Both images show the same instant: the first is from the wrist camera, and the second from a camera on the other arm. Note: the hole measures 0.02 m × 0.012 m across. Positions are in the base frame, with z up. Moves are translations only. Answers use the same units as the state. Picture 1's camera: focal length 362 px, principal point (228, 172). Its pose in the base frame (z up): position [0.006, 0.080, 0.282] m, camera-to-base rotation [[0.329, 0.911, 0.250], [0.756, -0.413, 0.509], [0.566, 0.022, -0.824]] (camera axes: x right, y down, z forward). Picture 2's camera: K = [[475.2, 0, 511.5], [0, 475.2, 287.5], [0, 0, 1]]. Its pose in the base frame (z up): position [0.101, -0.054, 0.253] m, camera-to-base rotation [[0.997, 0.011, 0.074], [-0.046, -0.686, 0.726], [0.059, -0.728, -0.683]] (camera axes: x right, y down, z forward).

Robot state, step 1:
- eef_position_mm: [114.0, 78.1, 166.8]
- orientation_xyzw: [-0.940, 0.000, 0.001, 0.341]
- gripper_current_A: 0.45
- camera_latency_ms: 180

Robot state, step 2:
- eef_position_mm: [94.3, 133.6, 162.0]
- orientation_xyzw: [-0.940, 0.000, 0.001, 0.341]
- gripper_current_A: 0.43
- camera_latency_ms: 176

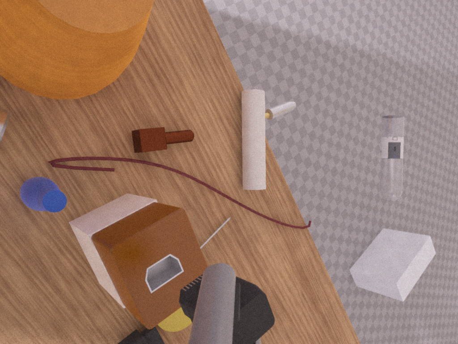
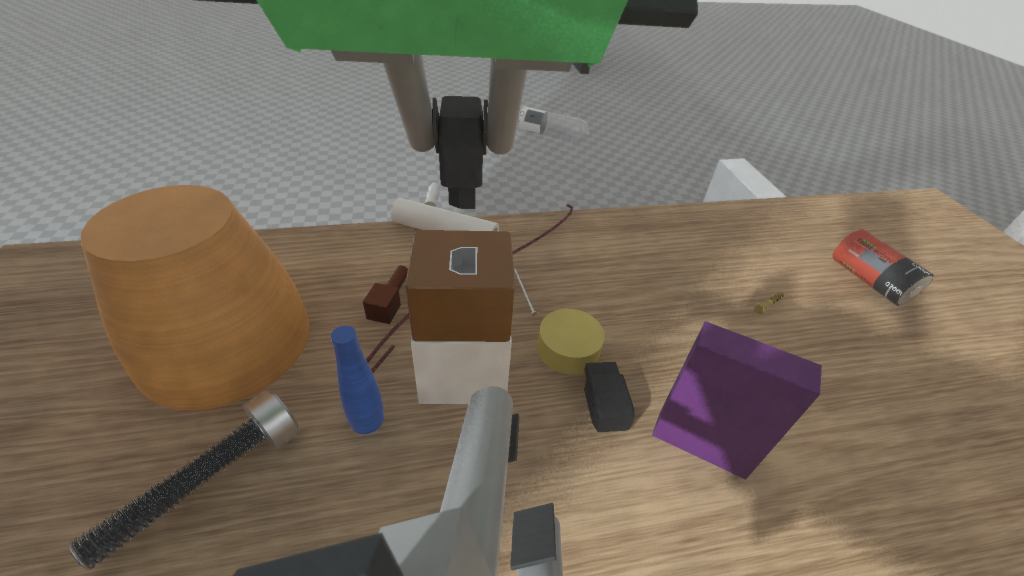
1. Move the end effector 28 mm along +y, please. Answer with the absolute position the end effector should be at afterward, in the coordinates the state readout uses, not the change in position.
[94.3, 161.6, 162.0]
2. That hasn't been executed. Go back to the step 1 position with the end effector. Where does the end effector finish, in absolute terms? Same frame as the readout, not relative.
[114.0, 78.1, 166.8]
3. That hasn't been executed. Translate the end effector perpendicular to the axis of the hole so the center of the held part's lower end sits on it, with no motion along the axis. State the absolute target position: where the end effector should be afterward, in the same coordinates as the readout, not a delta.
[94.3, 133.4, 162.0]
